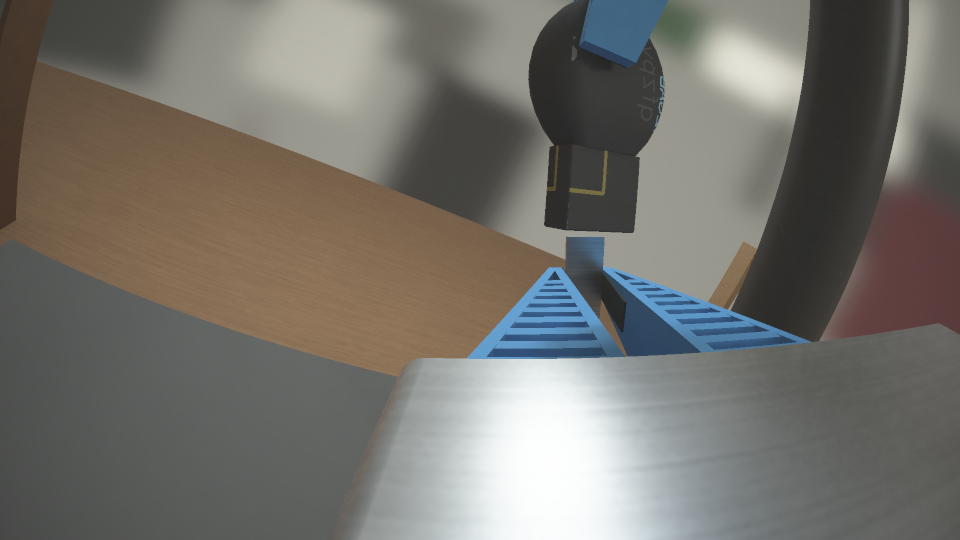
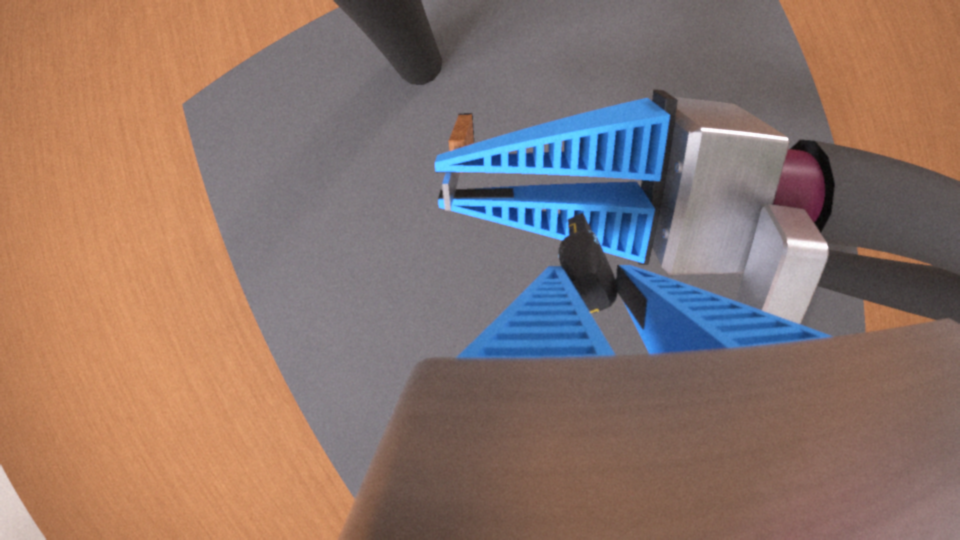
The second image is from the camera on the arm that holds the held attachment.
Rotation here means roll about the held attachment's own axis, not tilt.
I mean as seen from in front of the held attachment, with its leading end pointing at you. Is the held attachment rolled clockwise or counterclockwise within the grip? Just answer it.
clockwise
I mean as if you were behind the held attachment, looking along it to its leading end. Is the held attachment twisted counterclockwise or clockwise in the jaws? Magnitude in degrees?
26.7° counterclockwise
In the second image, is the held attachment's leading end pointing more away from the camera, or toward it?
away
